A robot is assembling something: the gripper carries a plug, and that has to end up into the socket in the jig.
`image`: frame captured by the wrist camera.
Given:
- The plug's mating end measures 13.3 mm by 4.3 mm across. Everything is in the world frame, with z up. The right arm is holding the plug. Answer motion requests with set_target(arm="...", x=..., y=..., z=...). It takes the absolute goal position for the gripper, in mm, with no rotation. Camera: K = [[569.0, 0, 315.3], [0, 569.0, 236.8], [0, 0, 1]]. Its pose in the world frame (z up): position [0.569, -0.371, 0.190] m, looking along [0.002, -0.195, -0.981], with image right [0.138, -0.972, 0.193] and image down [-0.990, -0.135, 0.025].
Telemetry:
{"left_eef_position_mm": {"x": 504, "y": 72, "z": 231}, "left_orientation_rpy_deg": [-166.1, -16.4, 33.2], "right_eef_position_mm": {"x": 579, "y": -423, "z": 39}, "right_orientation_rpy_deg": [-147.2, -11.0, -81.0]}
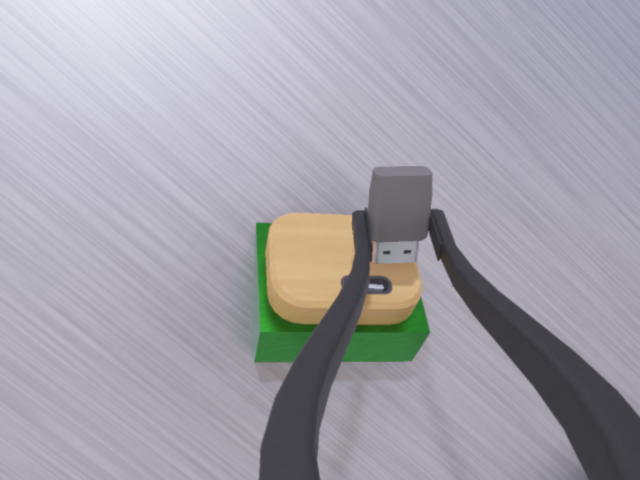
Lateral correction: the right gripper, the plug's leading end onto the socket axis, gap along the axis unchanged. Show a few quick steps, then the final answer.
Now at {"x": 579, "y": -423, "z": 39}
Move by {"x": -1, "y": 5, "z": 0}
x: 579 - 1 = 578
y: -423 + 5 = -418
z: 39 + 0 = 39
=> set_target(arm="right", x=578, y=-418, z=39)
